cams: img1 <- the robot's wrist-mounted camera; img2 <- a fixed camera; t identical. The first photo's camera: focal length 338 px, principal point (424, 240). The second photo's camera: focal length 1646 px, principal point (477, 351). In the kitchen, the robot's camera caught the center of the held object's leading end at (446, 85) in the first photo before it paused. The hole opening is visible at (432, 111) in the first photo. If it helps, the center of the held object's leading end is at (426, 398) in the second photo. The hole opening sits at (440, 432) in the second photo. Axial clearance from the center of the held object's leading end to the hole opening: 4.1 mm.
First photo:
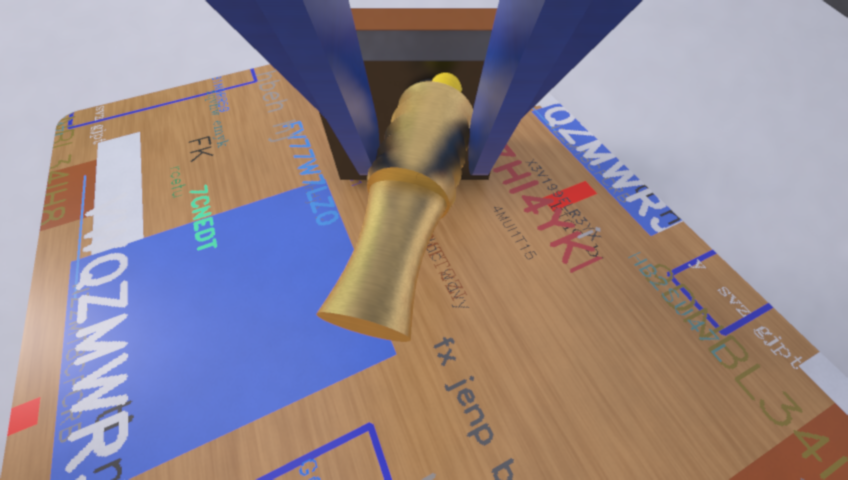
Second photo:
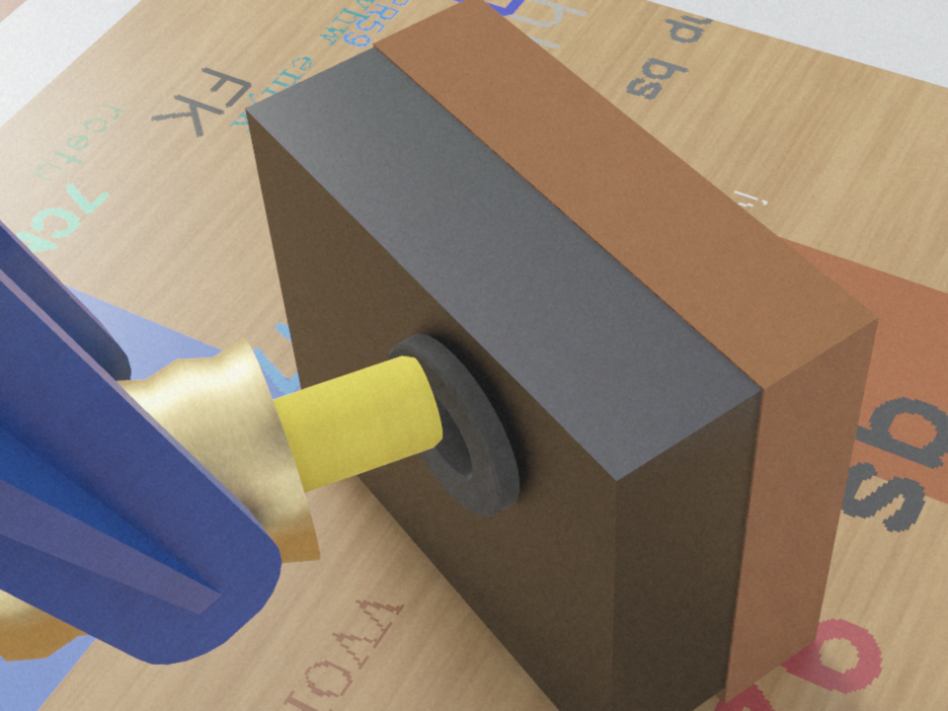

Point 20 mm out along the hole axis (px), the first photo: (433, 146)
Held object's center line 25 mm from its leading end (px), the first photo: (430, 132)
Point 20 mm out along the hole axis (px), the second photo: (303, 513)
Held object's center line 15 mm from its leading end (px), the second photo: (303, 441)
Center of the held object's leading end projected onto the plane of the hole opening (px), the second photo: (455, 382)
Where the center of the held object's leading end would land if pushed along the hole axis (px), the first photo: (446, 79)
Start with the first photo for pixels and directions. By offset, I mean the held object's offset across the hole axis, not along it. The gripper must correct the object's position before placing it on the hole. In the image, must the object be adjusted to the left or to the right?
To the left
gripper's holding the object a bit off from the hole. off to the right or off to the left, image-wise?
to the right
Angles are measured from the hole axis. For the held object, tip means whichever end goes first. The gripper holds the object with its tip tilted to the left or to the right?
The tip is tilted to the right.
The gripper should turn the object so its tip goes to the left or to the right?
So the tip goes to the left.
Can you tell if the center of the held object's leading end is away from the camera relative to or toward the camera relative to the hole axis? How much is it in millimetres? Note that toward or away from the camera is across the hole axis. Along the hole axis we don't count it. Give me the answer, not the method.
Toward, 13.7 mm
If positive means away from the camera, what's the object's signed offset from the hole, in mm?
-13.7 mm
